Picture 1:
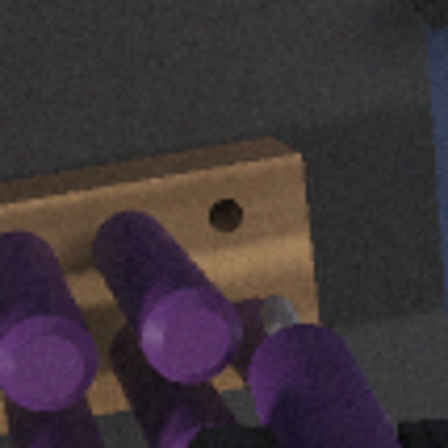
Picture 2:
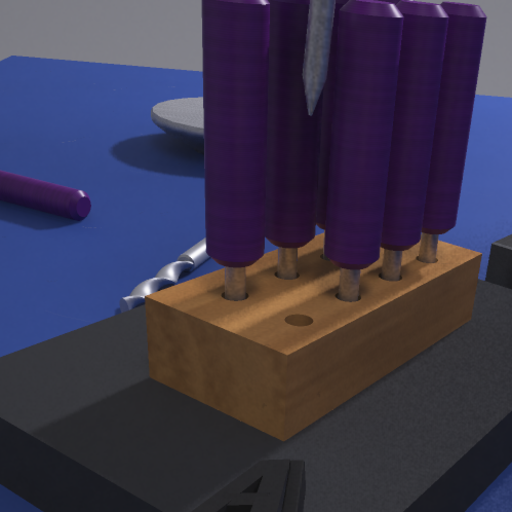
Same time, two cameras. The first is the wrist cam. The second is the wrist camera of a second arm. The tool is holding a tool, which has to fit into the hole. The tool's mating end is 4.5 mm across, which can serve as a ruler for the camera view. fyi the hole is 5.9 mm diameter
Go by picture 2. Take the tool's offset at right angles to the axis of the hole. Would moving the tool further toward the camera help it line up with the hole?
Yes
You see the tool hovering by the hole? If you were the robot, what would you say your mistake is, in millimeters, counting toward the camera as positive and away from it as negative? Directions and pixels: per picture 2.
-4 mm
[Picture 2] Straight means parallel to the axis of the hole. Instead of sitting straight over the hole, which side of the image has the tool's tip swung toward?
Left
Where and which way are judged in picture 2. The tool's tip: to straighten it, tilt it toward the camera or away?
Away, by 8°.
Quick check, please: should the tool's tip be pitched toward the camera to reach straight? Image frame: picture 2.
No
